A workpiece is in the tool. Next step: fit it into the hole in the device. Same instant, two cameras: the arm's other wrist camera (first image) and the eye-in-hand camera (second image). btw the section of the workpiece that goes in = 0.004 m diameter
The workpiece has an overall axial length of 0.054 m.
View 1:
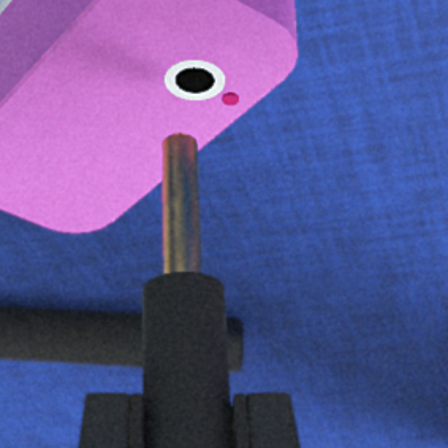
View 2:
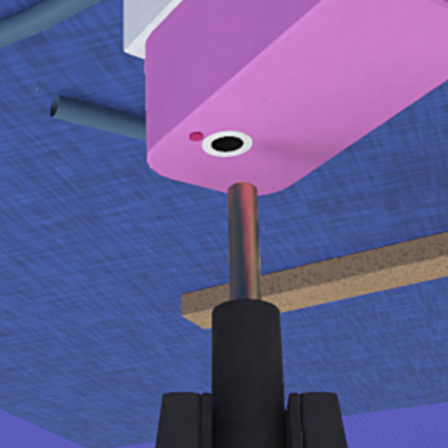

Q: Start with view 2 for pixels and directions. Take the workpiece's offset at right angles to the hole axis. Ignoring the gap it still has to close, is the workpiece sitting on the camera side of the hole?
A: Yes
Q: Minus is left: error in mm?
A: 1.6 mm
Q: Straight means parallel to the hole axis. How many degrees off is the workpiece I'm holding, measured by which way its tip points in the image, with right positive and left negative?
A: 3°
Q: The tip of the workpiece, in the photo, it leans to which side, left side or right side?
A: right
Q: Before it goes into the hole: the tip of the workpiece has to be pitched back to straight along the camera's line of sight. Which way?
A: Toward the lens
